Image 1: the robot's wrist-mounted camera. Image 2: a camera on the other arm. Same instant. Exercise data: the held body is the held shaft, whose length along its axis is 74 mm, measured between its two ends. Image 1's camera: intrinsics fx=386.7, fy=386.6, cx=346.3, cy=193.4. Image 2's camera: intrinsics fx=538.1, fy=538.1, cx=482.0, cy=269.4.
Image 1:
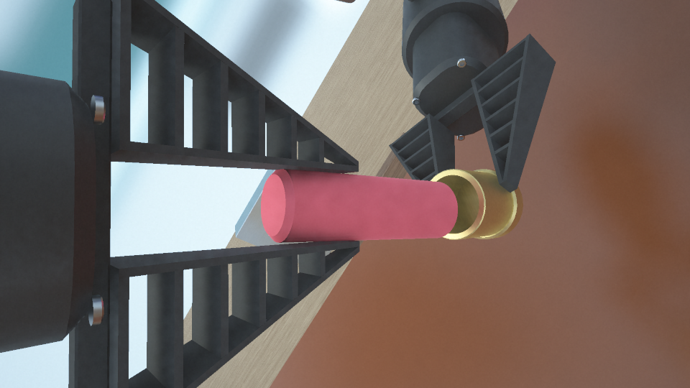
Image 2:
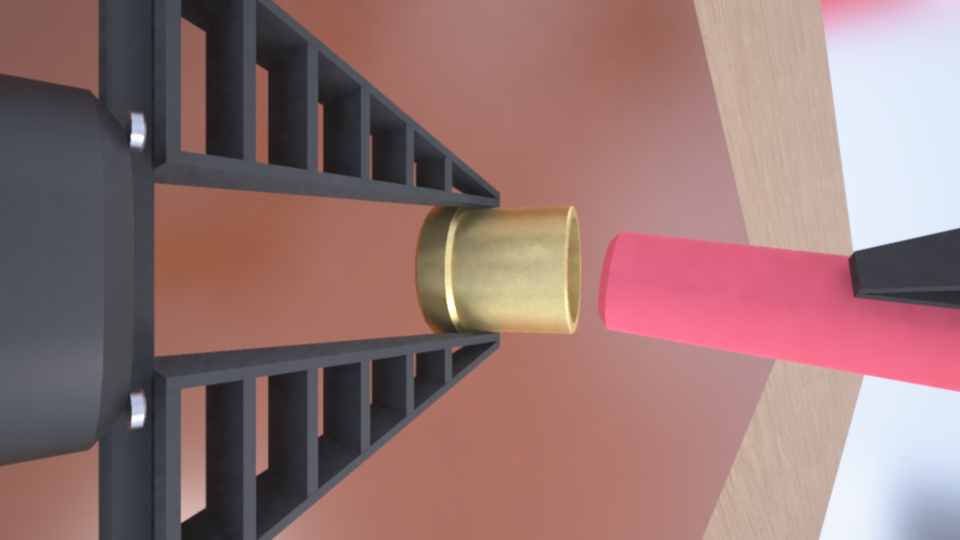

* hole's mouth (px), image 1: (451, 204)
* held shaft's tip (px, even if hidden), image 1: (438, 209)
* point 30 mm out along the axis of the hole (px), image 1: (408, 204)
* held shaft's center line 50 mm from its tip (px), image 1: (337, 206)
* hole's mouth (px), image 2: (574, 269)
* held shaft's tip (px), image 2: (607, 279)
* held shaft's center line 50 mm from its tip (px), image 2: (856, 314)
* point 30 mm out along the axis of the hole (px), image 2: (710, 269)
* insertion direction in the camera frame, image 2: [-0.96, 0.00, 0.28]
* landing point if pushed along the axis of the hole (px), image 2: (575, 279)
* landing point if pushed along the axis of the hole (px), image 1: (448, 209)

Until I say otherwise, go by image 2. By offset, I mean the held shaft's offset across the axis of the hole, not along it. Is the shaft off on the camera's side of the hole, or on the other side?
the other side

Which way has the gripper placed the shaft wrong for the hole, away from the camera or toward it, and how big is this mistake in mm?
Away from the camera, 1 mm.

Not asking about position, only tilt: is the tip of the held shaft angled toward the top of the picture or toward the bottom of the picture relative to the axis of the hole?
up

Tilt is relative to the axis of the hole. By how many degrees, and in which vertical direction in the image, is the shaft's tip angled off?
8.0° up

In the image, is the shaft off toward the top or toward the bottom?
Bottom

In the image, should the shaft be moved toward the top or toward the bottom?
Top

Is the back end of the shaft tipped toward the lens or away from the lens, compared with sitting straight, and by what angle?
Toward the lens, 6.0°
